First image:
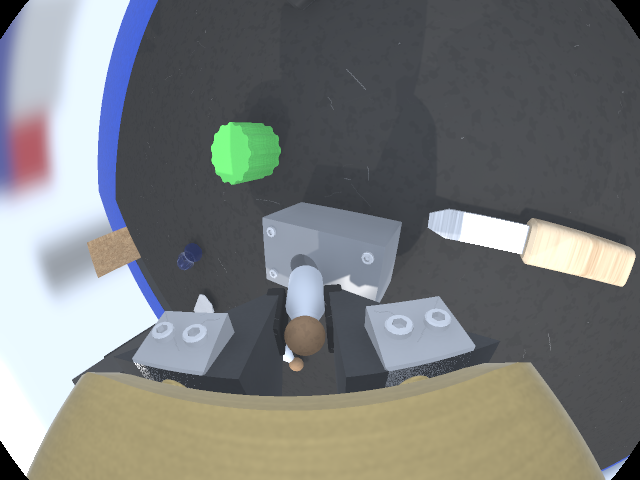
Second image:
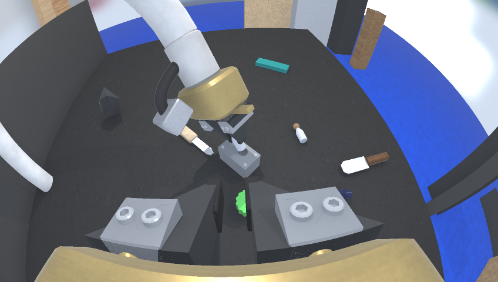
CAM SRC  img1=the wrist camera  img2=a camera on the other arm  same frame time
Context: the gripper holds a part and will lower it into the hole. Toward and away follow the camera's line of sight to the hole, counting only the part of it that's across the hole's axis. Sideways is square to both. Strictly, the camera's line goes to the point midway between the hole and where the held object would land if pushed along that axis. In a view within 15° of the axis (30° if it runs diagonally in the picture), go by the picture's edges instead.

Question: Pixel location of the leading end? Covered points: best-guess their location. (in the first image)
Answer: [305, 279]
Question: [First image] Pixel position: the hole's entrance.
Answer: [304, 269]
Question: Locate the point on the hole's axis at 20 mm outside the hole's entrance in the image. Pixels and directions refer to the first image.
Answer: [274, 292]
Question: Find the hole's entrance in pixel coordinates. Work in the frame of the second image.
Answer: [242, 151]
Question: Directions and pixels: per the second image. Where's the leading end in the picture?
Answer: [241, 148]
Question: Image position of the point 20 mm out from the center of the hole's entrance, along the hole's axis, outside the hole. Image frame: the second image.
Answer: [242, 143]
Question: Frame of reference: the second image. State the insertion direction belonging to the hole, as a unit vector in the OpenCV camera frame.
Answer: [0.00, 0.58, 0.81]
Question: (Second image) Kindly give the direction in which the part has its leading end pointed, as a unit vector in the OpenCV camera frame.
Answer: [0.41, 0.76, 0.50]
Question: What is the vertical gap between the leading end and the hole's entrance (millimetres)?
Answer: 4
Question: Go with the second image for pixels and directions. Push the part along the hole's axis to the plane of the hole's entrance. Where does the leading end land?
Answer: [241, 149]
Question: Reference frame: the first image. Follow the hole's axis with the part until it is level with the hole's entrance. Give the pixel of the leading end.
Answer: [310, 275]
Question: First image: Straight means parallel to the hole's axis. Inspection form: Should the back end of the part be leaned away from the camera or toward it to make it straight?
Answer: The back end should be leaned 23° away from the camera.
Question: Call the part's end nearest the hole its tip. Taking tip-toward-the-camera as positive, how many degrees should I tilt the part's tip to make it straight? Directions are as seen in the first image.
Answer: 23 degrees
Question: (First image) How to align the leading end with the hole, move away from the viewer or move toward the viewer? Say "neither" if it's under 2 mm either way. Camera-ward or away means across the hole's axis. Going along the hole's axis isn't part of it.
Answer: neither
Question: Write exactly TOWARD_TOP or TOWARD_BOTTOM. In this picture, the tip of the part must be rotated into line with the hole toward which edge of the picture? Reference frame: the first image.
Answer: TOWARD_BOTTOM
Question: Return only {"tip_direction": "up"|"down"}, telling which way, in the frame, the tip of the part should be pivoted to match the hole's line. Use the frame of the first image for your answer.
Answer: {"tip_direction": "down"}
